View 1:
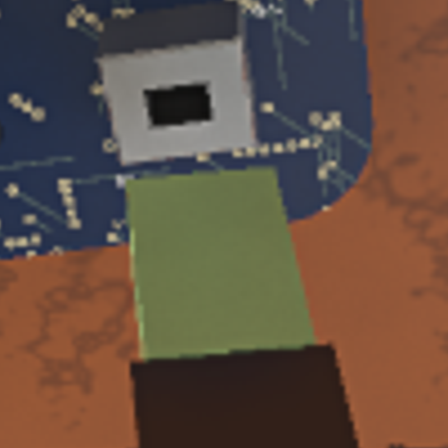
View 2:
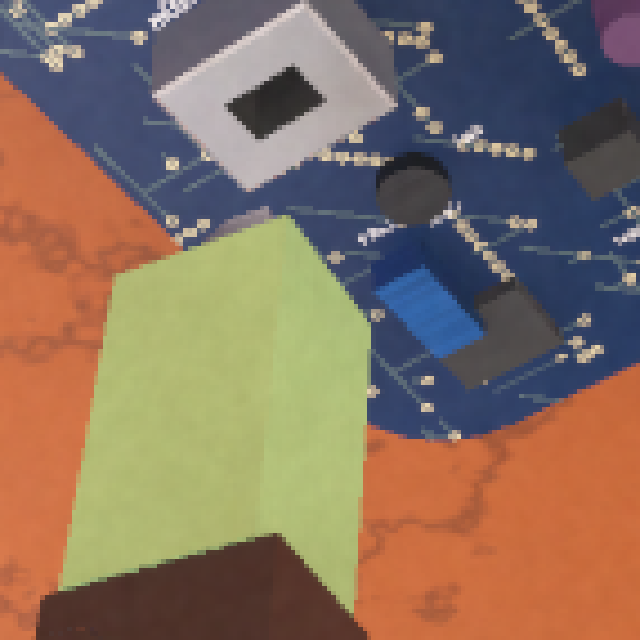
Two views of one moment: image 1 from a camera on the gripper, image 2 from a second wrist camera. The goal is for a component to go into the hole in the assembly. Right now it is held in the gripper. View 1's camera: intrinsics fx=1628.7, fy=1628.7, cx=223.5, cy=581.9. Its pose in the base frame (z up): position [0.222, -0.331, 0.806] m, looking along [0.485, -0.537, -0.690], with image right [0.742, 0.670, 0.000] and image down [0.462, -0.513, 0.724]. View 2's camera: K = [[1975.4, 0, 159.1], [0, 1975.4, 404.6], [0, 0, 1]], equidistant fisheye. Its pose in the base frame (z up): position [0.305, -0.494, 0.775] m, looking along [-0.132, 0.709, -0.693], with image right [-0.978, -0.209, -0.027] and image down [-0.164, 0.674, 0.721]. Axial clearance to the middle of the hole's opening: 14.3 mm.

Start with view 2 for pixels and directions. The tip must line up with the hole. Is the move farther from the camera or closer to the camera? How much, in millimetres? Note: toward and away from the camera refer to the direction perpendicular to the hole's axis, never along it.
0.3 mm closer
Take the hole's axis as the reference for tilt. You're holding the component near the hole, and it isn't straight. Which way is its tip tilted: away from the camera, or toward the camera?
toward
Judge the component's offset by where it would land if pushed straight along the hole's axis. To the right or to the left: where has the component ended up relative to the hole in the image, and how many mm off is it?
To the left, 1.9 mm
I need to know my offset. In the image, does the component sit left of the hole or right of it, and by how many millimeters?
Left of it, 1.9 mm
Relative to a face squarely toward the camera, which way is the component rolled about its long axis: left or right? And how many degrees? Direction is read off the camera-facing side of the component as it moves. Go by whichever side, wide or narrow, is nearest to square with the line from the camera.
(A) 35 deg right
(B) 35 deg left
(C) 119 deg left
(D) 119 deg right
B
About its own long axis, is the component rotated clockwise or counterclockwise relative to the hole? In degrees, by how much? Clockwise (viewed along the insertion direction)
7 deg clockwise
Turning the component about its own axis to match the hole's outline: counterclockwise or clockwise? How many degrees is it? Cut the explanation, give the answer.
7 deg counterclockwise
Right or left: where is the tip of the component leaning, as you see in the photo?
right
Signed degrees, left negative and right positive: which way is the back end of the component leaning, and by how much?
-5°
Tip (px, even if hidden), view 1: [194, 184]
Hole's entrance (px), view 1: [178, 105]
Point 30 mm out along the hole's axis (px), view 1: [172, 271]
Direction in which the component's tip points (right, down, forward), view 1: [-0.11, -0.71, 0.69]
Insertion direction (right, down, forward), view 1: [0.00, -0.72, 0.69]
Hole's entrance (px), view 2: [275, 103]
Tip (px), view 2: [253, 223]
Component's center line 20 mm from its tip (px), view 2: [228, 429]
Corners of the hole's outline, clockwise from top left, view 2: [223, 105], [293, 64], [327, 101], [258, 141]
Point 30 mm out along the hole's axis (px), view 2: [282, 369]
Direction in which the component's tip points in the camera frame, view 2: [0.11, -0.76, 0.64]
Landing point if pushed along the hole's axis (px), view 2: [251, 107]
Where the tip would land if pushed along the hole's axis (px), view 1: [196, 110]
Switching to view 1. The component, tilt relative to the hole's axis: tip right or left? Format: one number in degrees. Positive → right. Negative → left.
-6
